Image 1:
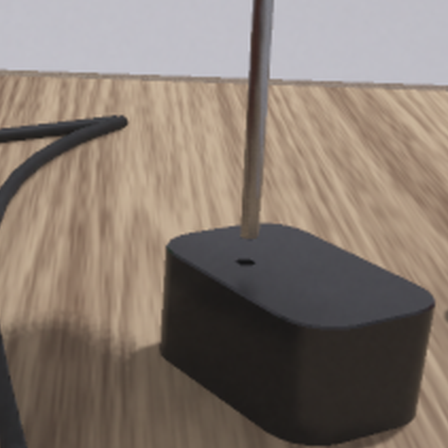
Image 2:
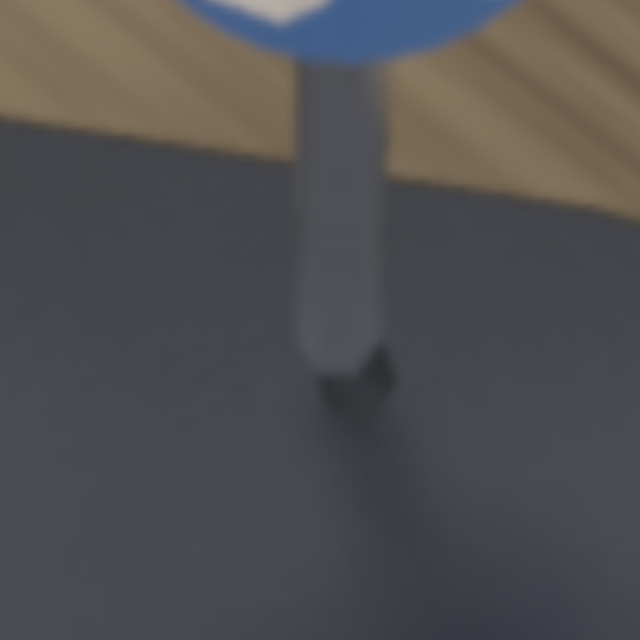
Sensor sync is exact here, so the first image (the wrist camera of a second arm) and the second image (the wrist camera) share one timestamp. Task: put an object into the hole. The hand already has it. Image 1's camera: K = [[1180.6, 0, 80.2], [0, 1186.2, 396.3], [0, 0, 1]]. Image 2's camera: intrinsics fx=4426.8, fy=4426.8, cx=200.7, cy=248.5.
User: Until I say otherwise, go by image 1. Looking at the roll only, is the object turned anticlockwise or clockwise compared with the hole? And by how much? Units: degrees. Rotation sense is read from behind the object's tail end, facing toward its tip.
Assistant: anticlockwise, 12°

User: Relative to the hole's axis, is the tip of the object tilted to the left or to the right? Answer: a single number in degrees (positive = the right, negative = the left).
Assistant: 2

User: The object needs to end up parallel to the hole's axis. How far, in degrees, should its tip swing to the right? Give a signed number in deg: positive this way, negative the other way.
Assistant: -2

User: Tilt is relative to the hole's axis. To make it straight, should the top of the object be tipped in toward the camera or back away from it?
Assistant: It should be tipped 3 degrees in toward the camera.

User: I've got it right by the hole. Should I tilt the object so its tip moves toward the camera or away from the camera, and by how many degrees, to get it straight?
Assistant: Tip away from the camera, 3°

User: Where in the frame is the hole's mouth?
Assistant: x=245, y=262

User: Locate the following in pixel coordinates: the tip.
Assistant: x=249, y=237

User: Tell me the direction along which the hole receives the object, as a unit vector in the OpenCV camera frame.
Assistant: [-0.03, 0.89, 0.45]

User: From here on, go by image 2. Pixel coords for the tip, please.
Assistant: x=338, y=341

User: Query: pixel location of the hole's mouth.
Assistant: x=356, y=375

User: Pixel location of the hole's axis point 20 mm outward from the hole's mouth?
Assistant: x=336, y=271

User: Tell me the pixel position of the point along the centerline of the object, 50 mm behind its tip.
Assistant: x=344, y=43

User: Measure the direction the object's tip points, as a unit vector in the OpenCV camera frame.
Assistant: [0.02, 0.30, 0.95]

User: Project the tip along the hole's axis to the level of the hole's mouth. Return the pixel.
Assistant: x=344, y=373

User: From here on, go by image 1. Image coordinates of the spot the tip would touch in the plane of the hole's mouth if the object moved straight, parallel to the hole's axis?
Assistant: x=247, y=263
